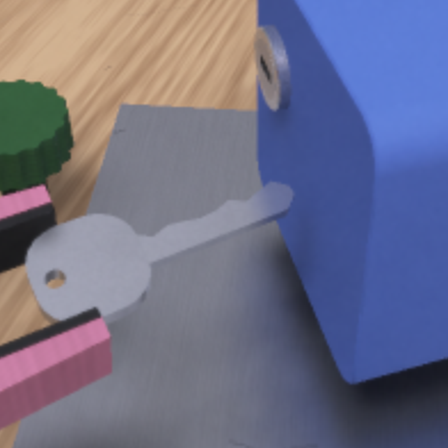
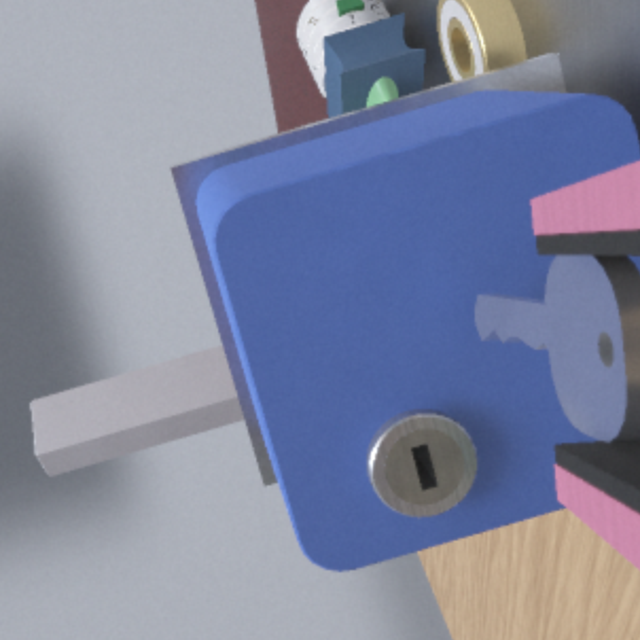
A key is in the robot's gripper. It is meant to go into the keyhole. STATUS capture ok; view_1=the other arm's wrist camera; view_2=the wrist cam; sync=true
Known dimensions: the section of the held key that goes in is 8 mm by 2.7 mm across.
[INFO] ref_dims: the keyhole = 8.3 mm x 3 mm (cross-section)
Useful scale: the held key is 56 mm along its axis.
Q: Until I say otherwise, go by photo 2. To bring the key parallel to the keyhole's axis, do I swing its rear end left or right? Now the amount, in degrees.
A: right, 4°
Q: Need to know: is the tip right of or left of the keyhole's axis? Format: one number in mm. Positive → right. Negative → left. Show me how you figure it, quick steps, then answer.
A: Tip at (482, 316), keyhole at (424, 467)
Gap along the axis ≈ 1.5 mm
Pushed straight in, it lands at (479, 314)
Its miss has a component of 48.2 px right
Scale that way ≈ 5.75 px/mm
Offset = 48.2 / 5.75 = 8.4 mm
Answer: +8.4
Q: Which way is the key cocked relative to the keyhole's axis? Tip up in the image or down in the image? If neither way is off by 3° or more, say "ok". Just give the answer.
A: down
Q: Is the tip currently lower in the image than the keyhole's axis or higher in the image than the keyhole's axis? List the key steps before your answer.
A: Tip at (482, 316), keyhole at (424, 467)
Gap along the axis ≈ 1.5 mm
Pushed straight in, it lands at (479, 314)
Its miss has a component of 152.1 px up in the image
Scale that way ≈ 5.59 px/mm
Offset = 152.1 / 5.59 = 27.2 mm
Answer: higher
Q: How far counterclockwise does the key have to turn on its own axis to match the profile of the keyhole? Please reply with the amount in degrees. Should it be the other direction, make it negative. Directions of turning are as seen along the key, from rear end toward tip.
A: +12
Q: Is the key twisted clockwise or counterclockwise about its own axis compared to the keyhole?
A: clockwise
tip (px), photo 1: (290, 193)
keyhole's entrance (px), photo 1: (265, 68)
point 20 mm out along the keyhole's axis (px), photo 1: (177, 84)
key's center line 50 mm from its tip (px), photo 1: (63, 280)
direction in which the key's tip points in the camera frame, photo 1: [0.87, -0.29, 0.40]
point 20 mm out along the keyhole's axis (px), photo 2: (464, 522)
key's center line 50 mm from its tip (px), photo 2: (616, 347)
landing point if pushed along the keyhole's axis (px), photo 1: (297, 191)
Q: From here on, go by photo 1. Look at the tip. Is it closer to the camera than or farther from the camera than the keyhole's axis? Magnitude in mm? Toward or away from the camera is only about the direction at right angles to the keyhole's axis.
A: closer, 6.7 mm
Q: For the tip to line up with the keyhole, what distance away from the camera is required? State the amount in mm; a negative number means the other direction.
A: +6.7
